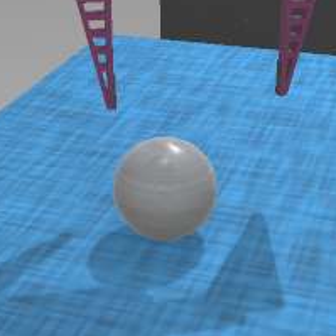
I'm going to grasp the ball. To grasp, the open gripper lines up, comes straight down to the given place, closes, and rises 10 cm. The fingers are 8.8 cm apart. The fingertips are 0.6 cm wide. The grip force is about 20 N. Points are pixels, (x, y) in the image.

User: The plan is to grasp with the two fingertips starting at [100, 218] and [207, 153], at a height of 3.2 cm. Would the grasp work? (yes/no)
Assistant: yes
